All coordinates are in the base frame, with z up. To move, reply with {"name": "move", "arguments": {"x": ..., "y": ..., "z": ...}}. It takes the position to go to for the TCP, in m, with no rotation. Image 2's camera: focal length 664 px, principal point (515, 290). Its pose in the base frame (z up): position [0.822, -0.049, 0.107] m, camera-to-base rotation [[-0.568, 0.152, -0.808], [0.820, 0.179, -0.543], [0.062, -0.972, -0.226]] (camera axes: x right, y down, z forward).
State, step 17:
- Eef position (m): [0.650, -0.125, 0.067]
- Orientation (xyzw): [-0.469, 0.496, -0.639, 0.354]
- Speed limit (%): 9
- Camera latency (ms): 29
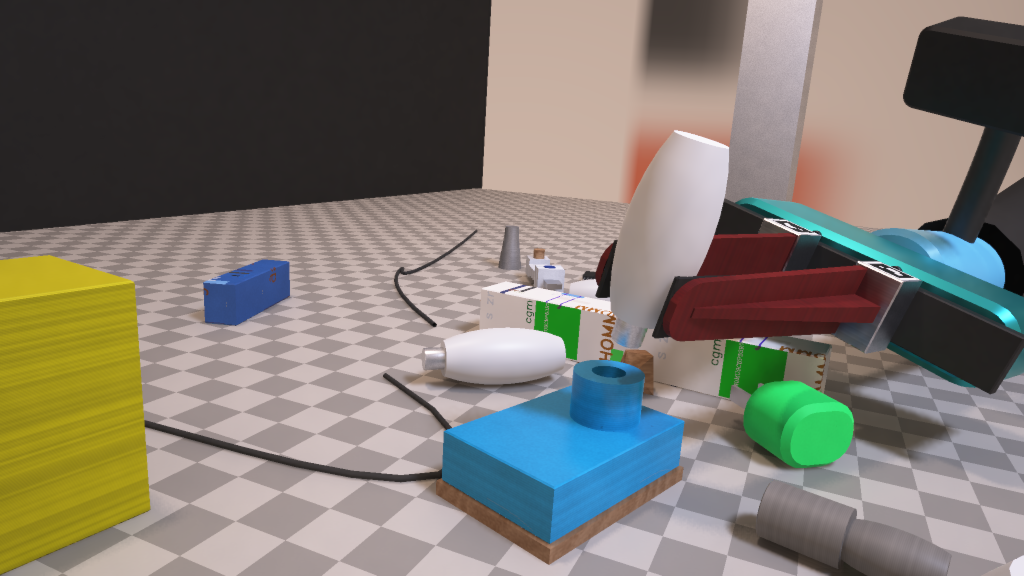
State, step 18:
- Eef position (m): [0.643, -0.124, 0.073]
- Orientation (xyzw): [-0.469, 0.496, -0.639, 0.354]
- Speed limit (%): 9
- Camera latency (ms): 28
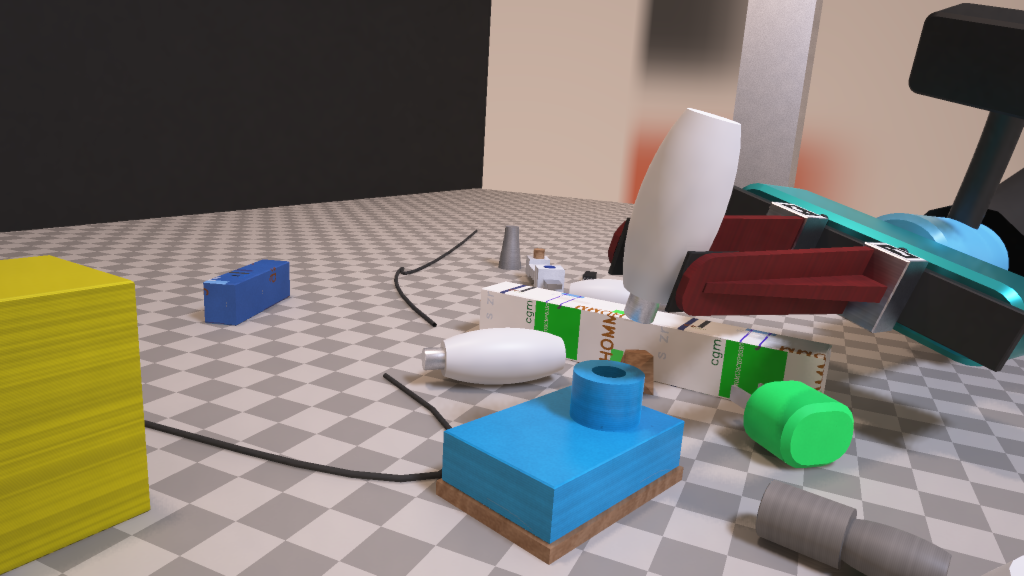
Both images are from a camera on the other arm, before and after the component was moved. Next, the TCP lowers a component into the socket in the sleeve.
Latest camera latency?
28 ms
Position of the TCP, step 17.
[0.650, -0.125, 0.067]
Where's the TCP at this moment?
[0.643, -0.124, 0.073]
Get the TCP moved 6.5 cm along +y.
{"name": "move", "arguments": {"x": 0.643, "y": -0.059, "z": 0.073}}
